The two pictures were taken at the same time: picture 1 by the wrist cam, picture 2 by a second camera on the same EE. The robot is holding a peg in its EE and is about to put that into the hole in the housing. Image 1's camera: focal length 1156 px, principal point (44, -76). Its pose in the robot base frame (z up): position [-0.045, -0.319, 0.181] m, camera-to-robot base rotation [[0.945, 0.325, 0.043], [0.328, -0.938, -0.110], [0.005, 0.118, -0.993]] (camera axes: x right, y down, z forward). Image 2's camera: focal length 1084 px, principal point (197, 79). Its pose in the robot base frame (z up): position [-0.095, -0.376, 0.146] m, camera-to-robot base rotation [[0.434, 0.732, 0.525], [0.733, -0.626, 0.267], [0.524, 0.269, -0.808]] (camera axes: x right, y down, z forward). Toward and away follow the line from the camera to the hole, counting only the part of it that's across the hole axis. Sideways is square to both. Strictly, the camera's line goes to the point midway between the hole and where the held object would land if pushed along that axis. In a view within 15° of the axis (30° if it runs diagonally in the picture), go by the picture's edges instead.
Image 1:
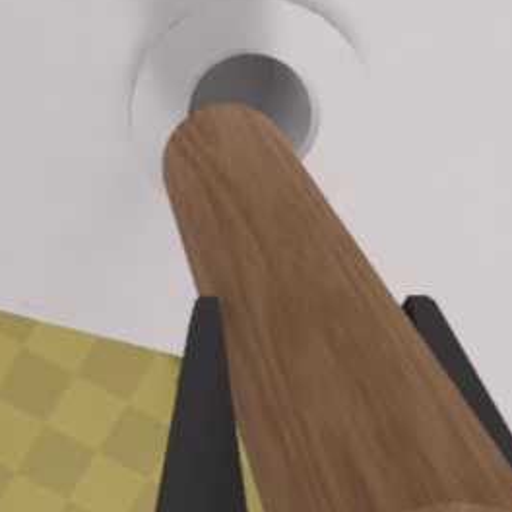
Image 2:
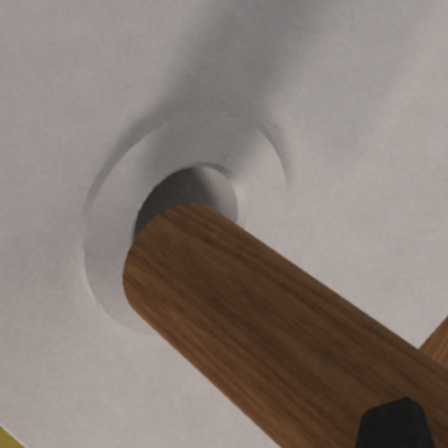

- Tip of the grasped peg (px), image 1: (225, 166)
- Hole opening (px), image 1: (251, 116)
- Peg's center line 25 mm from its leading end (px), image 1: (263, 244)
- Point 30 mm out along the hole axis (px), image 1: (302, 196)
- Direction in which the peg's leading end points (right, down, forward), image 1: [0.00, -0.12, 0.99]
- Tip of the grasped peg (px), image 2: (179, 263)
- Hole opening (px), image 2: (191, 226)
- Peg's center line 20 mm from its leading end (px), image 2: (271, 336)
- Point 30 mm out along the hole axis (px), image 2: (329, 328)
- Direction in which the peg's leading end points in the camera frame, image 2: [-0.52, -0.27, 0.81]
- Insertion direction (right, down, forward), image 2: [-0.52, -0.27, 0.81]
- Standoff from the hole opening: 7 mm
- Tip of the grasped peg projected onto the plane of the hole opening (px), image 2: (150, 240)
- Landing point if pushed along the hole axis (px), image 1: (216, 147)
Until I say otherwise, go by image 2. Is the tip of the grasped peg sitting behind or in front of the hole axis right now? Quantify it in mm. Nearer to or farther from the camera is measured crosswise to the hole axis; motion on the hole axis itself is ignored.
4 mm in front
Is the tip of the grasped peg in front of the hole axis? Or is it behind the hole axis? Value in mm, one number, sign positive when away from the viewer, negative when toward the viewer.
-4
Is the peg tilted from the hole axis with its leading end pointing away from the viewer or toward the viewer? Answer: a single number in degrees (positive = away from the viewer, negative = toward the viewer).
0
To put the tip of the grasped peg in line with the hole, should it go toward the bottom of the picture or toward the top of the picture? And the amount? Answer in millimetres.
5 mm up
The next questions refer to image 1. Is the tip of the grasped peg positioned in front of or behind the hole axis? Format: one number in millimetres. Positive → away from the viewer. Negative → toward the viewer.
2
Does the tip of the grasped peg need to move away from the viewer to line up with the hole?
No
